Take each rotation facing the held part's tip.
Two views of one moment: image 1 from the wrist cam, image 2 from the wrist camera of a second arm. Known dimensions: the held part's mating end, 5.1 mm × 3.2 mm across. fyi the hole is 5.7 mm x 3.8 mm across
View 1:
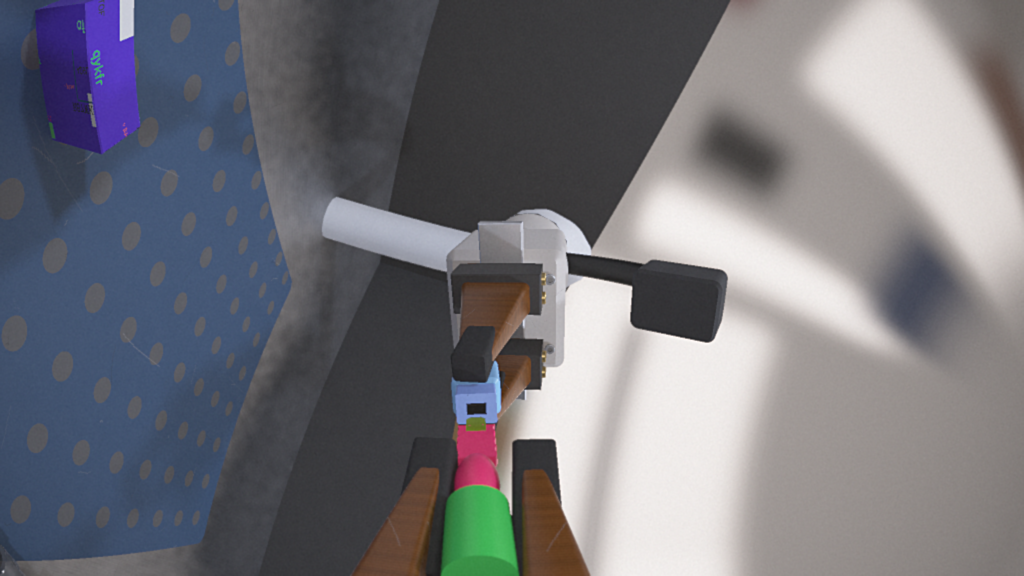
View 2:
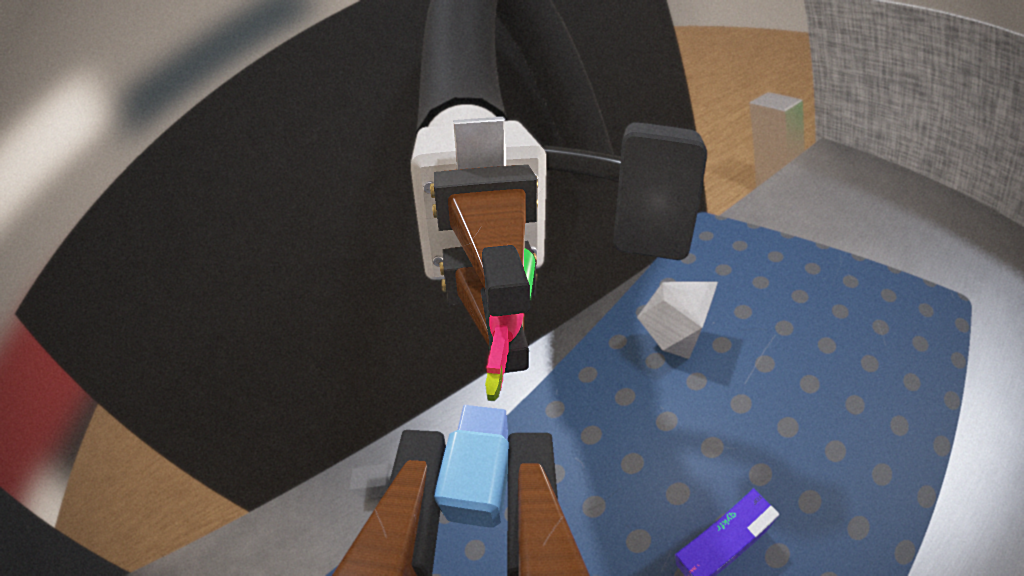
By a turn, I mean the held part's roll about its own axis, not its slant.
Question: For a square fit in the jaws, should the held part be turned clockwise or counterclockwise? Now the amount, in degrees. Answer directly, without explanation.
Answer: 0°
